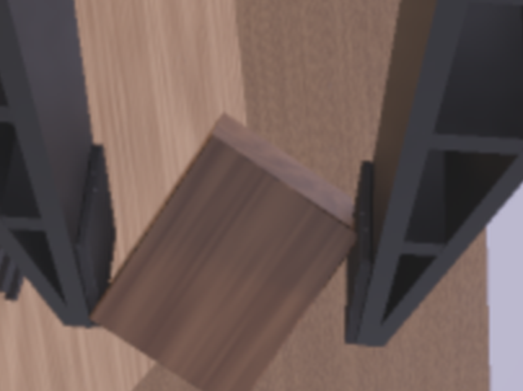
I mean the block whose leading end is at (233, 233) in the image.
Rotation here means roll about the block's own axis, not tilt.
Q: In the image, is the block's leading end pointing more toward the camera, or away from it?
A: Away
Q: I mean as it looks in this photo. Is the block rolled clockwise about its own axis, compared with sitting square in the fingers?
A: Yes
